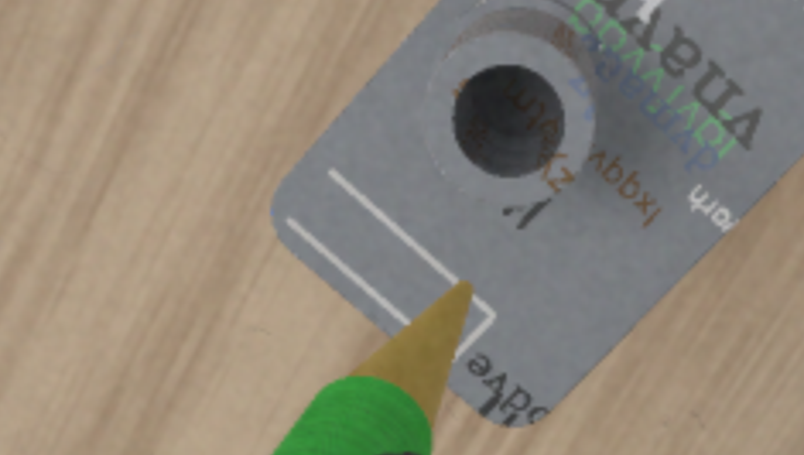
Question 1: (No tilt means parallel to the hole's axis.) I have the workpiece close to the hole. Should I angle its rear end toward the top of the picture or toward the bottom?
Top
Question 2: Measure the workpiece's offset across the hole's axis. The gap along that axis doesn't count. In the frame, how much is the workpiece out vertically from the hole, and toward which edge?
5 mm, toward the bottom edge
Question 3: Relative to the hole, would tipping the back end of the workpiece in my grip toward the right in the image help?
Yes
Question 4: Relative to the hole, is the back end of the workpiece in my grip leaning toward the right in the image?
No
